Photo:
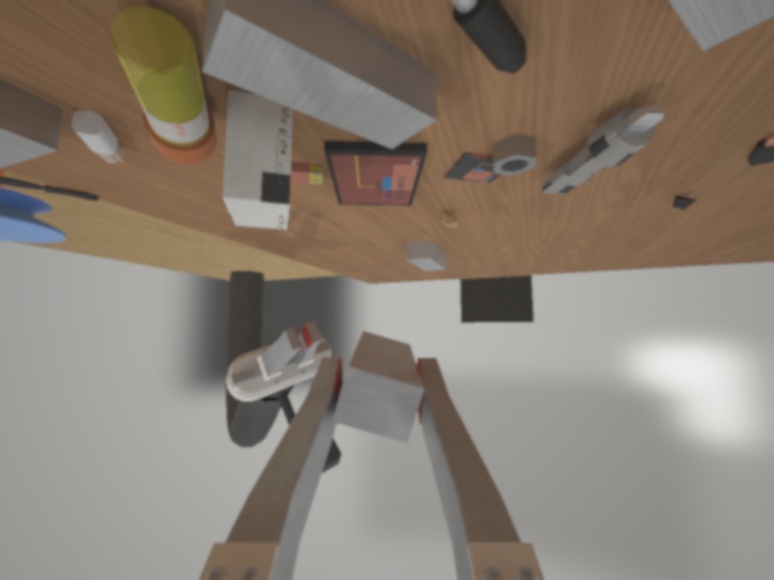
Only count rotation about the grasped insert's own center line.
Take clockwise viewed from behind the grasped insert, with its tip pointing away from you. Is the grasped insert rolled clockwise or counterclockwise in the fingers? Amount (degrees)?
clockwise, 16°

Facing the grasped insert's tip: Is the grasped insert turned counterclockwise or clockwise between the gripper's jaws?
counterclockwise
